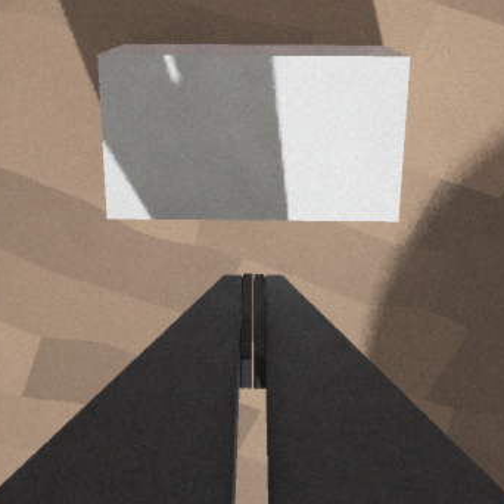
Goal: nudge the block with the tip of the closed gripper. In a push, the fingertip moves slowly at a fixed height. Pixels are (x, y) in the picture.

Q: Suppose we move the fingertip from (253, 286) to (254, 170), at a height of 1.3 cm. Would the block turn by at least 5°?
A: No
